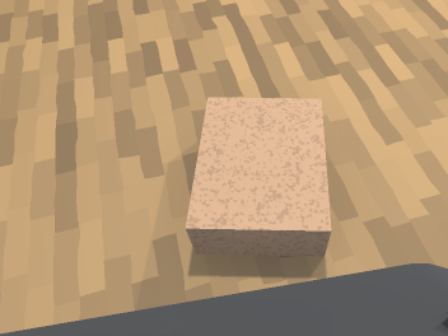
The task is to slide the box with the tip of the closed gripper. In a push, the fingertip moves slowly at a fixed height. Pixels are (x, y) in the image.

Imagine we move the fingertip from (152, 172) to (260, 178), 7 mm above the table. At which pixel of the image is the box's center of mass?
(262, 171)

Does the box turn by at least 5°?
No.
